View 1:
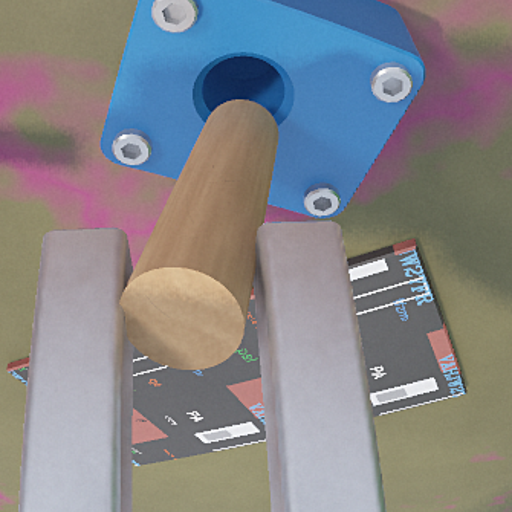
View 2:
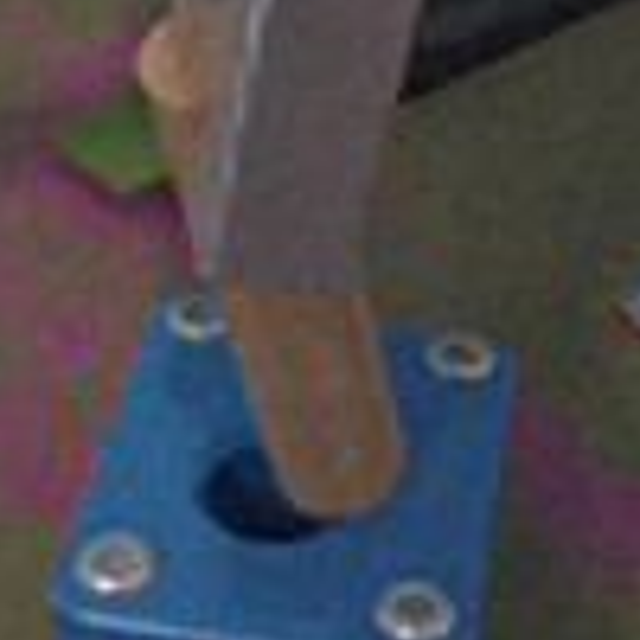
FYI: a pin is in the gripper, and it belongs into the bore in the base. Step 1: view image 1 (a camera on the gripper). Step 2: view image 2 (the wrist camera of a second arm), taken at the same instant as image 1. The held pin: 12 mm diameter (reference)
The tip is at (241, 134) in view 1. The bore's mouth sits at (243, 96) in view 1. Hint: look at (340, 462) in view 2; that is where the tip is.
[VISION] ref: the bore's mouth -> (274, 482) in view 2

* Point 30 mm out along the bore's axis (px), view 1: (244, 227)
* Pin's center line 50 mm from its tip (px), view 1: (180, 321)
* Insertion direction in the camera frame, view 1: [0.04, -0.77, 0.64]
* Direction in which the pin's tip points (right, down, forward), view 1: [0.17, -0.56, 0.81]
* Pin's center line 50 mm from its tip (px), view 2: (220, 51)
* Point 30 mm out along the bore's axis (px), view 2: (291, 222)
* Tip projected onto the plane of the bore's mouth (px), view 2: (338, 479)
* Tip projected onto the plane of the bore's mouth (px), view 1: (241, 127)

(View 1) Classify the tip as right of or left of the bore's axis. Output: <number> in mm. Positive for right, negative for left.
-0.4

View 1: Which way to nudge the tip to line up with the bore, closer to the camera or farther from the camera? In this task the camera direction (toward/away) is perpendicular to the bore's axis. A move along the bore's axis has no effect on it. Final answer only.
Closer

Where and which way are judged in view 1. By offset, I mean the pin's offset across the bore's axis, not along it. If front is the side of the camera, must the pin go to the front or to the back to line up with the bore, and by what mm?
To the front, 6.0 mm.

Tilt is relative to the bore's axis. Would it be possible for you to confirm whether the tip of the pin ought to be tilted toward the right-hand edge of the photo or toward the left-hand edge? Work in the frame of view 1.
It ought to be tilted toward the left-hand edge.

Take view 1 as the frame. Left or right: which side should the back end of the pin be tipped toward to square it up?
Right

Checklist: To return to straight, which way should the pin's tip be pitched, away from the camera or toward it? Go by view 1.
The tip should be pitched 15.5° toward the camera.

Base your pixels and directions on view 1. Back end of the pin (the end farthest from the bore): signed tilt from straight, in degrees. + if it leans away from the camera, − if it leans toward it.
-15.5°

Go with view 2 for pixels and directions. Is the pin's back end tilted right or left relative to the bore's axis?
Left

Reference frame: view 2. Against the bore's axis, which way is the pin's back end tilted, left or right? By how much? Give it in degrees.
Left, 13.4 degrees
